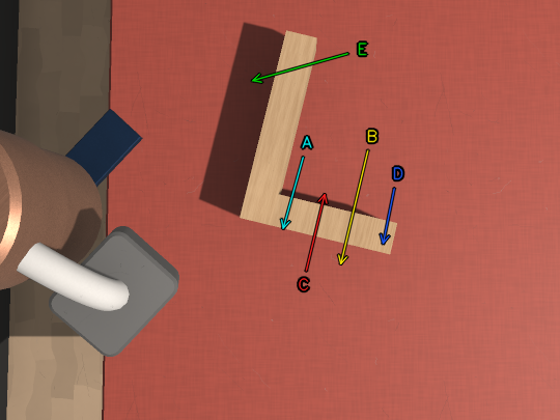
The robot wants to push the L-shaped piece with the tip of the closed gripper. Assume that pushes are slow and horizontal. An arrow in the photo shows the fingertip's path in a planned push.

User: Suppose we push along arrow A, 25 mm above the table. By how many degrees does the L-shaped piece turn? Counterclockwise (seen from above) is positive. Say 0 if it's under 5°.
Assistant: 0
